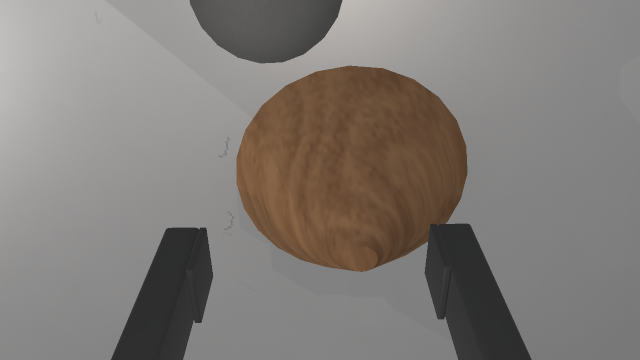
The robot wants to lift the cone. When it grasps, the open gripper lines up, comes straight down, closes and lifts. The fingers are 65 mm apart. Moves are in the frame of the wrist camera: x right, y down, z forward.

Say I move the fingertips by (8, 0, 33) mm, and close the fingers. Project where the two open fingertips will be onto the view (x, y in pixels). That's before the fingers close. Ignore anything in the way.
(250, 239) and (429, 236)

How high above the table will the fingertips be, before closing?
11 mm

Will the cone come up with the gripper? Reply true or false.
false

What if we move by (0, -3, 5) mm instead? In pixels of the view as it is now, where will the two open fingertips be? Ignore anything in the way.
(213, 240) and (423, 237)

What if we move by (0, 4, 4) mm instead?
(212, 264) and (424, 261)

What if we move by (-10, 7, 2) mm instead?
(177, 272) and (392, 269)

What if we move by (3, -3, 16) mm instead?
(228, 237) and (424, 234)
